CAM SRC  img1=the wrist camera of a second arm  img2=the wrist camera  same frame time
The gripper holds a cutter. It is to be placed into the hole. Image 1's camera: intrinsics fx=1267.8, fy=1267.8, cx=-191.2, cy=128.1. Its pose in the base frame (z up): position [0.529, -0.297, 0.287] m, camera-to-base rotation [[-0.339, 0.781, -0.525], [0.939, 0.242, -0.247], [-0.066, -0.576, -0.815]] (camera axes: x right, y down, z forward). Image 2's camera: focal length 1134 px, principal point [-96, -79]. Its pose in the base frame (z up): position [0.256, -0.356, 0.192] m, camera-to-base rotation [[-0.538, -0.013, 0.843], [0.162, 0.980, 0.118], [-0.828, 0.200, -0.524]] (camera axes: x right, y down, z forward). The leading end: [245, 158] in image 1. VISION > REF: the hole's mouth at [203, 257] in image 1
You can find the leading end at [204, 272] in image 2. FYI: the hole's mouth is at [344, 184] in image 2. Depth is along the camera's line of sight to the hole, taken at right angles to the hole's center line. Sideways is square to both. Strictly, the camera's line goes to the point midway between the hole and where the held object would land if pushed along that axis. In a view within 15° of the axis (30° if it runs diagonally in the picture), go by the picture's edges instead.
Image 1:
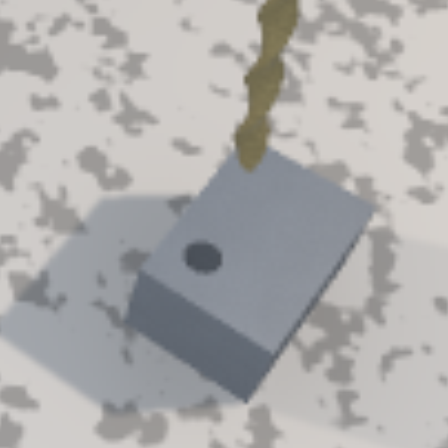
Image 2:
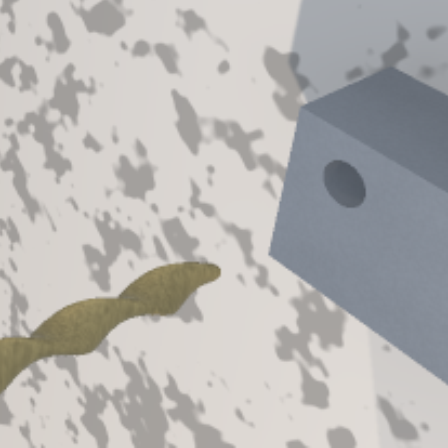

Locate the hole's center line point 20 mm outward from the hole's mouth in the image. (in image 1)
[221, 209]

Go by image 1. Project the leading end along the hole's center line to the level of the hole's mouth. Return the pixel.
[210, 251]

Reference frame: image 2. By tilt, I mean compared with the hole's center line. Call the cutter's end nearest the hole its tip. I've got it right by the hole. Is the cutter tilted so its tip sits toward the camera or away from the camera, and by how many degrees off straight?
Tip away from the camera, 5°

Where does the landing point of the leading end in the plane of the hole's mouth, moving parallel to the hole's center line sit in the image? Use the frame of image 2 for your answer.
[355, 193]

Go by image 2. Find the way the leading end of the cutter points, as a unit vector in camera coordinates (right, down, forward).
[0.81, -0.12, 0.57]

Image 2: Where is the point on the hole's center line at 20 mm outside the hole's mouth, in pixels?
[265, 224]

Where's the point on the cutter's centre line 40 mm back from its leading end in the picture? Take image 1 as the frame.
[277, 15]

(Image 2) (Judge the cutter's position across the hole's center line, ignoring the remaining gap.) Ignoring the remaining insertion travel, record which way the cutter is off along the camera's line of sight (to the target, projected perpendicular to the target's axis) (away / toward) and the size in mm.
Toward, 1.0 mm

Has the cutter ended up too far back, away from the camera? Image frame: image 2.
No

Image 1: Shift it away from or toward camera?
Toward

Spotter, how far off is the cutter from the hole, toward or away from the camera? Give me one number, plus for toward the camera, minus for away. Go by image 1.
-2.2 mm

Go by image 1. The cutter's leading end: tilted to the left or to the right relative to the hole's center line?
Right
